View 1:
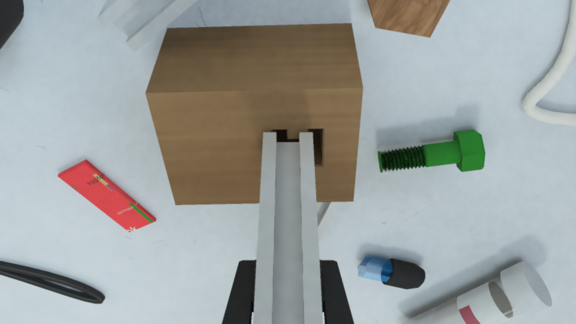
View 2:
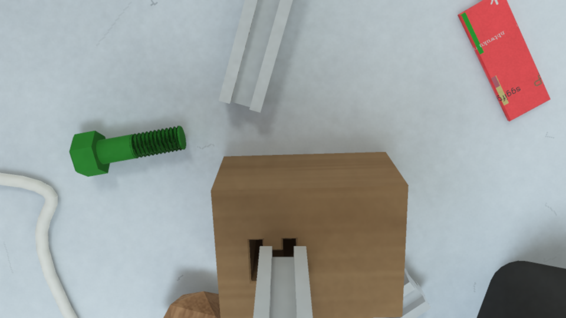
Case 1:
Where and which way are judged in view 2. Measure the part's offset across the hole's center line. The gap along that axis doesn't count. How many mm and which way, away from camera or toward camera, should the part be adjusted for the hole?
1.0 mm toward the camera.
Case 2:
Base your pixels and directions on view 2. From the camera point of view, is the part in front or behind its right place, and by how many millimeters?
Behind, 1.0 mm
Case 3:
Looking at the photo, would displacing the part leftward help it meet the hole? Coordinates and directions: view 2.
Yes
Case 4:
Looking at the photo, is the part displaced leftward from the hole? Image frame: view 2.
No
